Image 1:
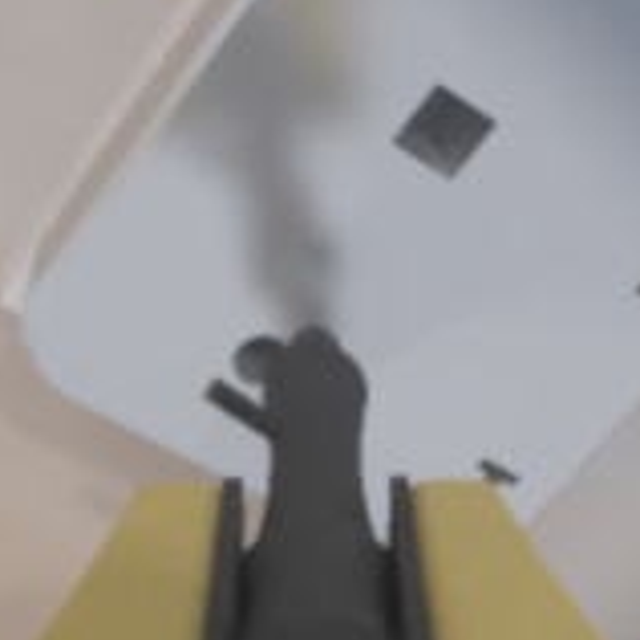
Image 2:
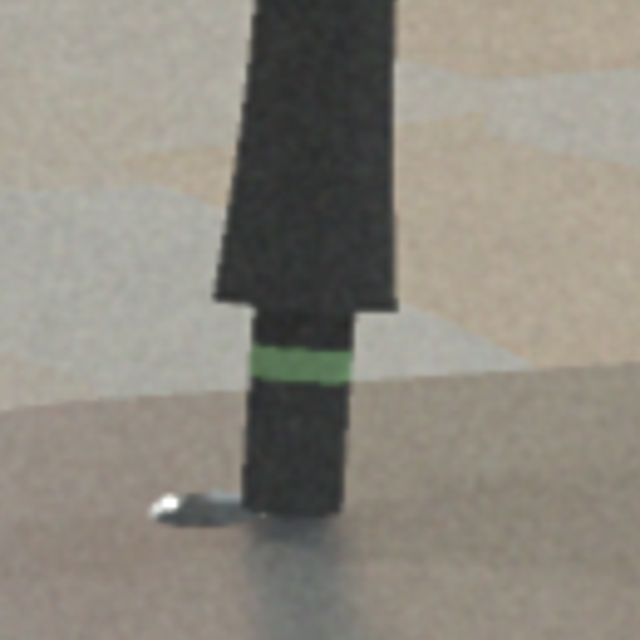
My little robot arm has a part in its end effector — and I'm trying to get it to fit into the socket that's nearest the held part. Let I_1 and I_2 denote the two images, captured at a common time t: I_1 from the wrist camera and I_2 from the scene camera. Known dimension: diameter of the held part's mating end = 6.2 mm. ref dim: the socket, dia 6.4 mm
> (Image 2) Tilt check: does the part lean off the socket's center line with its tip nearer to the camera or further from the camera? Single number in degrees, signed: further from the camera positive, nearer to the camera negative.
-12
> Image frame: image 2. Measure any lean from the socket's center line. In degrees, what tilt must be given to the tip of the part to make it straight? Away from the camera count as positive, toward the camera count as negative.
+12°
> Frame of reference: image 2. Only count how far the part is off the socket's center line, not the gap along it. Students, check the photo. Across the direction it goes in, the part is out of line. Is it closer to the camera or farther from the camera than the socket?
Closer
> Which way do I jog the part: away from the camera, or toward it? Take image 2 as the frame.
away
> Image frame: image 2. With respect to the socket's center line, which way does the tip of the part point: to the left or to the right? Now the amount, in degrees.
6° left
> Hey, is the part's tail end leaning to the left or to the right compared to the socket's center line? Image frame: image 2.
Right
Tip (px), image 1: (314, 351)
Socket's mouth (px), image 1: (262, 362)
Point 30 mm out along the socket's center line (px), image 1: (282, 534)
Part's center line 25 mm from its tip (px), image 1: (315, 442)
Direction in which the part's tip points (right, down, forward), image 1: [-0.03, -0.36, 0.93]
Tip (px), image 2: (291, 511)
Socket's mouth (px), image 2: (209, 510)
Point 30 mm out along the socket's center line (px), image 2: (187, 31)
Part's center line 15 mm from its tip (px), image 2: (307, 263)
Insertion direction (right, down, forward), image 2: [0.00, 0.96, 0.26]
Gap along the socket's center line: 0.8 mm
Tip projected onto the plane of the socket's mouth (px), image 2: (291, 523)
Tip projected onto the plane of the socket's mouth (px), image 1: (313, 348)
